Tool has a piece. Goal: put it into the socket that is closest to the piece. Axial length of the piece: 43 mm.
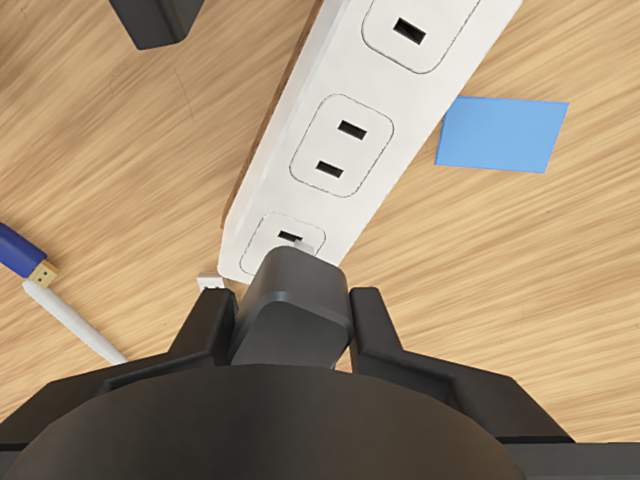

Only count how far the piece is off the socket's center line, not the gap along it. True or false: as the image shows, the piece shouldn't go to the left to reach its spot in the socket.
False
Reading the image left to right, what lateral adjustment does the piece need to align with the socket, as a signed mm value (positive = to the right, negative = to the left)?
-4 mm
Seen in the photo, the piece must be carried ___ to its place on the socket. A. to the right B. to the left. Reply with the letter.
B
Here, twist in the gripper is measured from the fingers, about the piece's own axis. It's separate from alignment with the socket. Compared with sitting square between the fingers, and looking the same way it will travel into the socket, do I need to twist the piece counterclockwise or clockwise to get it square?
counterclockwise
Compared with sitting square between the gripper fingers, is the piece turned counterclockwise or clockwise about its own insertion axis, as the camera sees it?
Clockwise
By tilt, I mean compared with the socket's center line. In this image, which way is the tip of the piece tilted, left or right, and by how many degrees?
Right, 4 degrees
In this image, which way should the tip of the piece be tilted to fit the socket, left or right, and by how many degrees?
Left, 4 degrees
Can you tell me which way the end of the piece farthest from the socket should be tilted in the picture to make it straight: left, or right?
Right
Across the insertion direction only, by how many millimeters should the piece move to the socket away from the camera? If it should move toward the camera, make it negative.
-2 mm
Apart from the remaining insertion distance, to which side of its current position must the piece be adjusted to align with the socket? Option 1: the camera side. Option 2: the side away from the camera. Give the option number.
1
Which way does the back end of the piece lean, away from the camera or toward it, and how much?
Toward the camera, 12 degrees.
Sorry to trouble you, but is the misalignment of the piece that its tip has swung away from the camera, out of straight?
Yes
